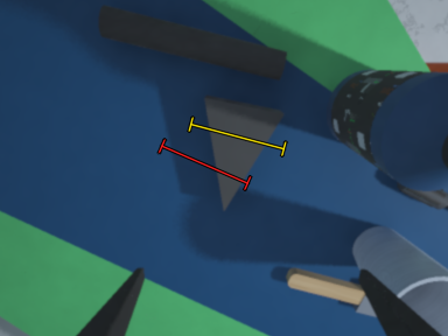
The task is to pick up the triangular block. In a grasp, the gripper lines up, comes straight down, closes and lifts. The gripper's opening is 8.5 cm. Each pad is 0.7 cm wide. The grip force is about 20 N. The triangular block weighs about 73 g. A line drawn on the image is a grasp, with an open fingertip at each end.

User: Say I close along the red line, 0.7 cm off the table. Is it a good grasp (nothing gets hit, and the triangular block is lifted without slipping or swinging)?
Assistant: Yes.
